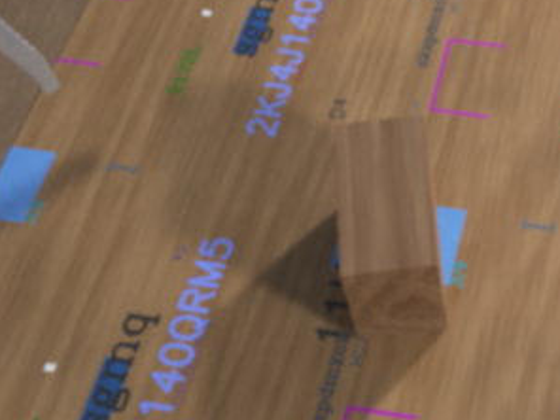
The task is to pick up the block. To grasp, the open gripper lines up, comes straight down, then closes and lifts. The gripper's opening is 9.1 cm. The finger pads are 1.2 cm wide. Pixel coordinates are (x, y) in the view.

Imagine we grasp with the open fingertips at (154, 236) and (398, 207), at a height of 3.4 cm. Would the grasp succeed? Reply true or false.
false
